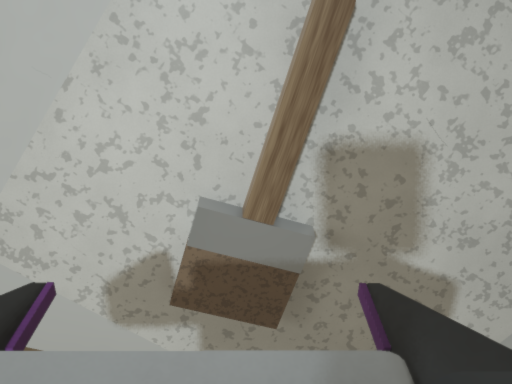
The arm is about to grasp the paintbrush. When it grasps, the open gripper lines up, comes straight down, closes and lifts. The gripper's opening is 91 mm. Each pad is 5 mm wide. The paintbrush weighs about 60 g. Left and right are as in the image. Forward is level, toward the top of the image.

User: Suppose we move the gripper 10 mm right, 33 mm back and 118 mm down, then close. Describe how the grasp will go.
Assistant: It's held firmly, and lifts cleanly.

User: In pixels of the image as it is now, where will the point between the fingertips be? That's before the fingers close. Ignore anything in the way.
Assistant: (243, 207)
